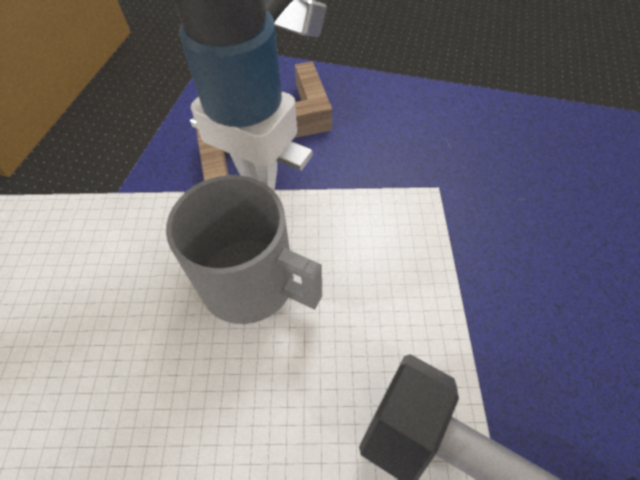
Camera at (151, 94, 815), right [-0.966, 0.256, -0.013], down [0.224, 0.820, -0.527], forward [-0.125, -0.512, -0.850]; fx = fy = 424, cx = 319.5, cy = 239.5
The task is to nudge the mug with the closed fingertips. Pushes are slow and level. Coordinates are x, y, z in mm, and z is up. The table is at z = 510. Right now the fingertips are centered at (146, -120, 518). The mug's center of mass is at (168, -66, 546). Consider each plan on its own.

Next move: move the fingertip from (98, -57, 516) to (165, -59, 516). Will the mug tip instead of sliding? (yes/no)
no

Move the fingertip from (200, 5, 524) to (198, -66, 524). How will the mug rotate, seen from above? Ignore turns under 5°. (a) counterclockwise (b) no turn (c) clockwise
c

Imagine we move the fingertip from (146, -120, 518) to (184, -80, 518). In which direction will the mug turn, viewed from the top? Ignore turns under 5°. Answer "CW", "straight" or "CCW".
CCW

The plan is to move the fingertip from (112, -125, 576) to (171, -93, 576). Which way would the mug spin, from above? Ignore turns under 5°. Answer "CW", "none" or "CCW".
CCW

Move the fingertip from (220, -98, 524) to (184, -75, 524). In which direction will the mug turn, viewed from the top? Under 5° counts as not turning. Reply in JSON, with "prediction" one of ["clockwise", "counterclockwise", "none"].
{"prediction": "none"}

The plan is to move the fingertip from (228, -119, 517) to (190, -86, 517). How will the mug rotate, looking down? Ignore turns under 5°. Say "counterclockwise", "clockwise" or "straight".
straight

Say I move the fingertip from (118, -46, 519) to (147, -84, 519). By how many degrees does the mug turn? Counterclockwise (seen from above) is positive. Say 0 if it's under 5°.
31

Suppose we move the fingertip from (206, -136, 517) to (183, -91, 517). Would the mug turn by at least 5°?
No

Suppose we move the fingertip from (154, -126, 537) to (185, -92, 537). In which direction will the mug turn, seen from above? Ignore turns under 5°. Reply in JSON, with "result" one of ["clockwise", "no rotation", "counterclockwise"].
{"result": "counterclockwise"}
